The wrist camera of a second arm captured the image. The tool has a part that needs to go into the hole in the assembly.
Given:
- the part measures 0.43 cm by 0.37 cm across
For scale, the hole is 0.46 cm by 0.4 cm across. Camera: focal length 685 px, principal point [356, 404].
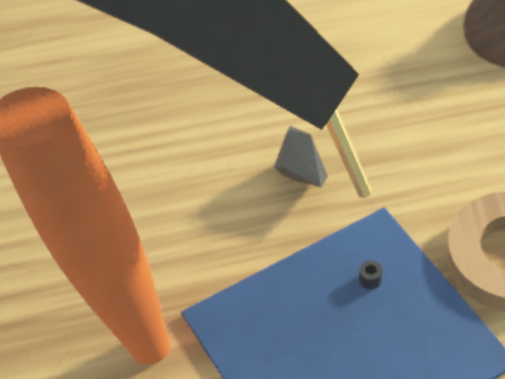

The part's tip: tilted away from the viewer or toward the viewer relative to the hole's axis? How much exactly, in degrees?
toward, 6°
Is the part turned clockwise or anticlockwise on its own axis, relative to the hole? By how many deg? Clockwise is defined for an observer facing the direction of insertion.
Can't tell exactly from this view: somewhere between 15° clockwise and 20° anticlockwise. A closer look or another angle would help.
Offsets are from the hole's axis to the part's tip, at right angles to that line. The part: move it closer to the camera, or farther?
Farther
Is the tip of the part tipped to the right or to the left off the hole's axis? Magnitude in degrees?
right, 20°
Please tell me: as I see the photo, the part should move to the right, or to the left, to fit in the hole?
To the right
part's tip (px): [365, 193]
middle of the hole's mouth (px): [370, 269]
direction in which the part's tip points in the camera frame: [0.34, 0.49, 0.80]
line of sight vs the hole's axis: 36°
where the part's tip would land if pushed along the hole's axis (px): [362, 273]
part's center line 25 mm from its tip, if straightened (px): [367, 125]
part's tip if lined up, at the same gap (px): [374, 189]
